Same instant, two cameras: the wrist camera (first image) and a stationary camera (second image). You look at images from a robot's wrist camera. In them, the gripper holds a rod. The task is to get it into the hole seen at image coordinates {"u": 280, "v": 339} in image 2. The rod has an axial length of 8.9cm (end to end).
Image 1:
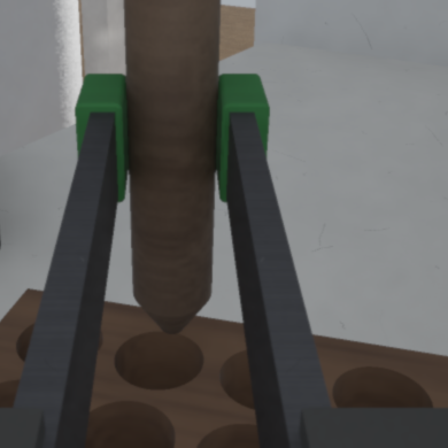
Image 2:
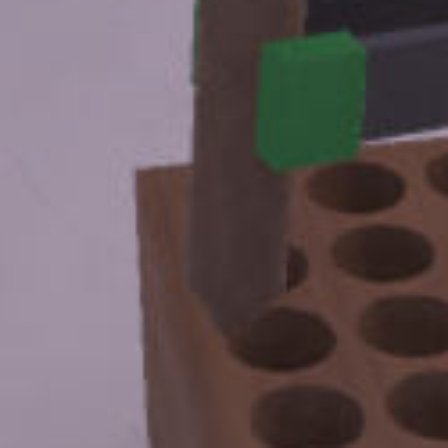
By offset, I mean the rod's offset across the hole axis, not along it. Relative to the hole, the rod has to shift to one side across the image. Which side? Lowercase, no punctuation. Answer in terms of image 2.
right
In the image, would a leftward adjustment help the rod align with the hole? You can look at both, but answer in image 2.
No
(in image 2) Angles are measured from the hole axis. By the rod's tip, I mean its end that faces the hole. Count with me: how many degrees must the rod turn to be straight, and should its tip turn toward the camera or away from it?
2 degrees, away from the camera.
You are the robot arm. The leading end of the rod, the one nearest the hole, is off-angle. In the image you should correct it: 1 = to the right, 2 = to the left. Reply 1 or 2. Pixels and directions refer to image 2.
1
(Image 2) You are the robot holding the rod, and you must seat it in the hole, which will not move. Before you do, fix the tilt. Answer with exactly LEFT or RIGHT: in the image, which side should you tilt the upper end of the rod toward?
LEFT
